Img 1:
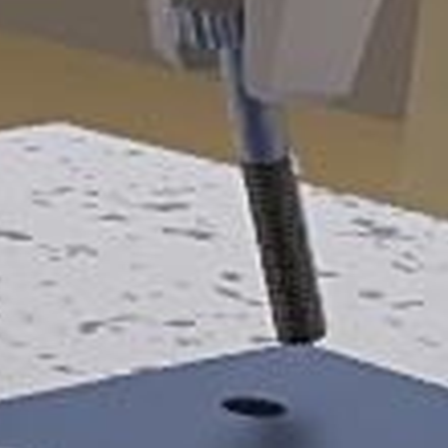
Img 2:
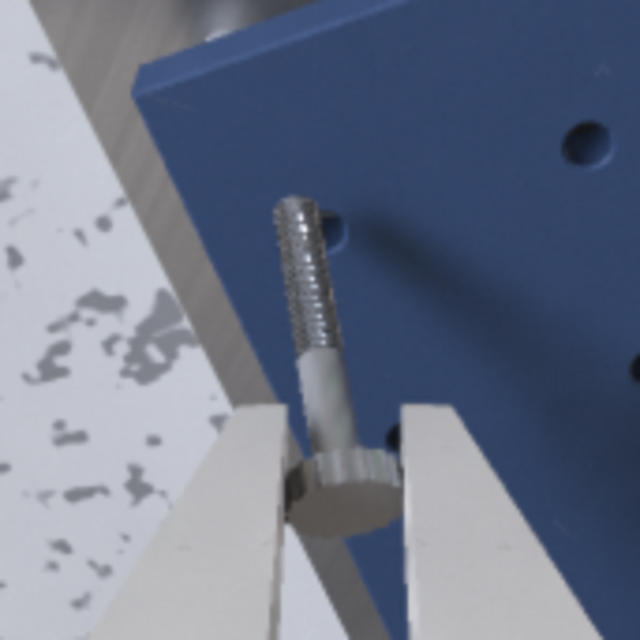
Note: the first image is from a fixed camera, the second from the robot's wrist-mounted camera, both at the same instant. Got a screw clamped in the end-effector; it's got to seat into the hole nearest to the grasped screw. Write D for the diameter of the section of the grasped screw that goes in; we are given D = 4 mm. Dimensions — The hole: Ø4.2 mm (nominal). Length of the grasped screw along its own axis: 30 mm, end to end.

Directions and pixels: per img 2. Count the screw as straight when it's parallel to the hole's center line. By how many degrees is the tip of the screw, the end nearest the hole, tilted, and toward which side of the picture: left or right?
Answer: 10° to the left
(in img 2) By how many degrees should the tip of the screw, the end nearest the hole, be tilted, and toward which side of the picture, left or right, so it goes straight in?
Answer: 10° to the right
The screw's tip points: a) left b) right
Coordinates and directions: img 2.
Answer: a
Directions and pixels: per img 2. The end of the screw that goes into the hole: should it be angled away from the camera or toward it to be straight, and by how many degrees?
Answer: Away from the camera, 23°
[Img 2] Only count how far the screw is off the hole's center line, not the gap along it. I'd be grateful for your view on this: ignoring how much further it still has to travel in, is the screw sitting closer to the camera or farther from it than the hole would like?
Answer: closer
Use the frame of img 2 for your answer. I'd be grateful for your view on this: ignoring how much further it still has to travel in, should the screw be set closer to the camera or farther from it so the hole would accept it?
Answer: farther
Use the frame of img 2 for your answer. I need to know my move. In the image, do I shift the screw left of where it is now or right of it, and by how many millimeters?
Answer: Right of it, 3 mm
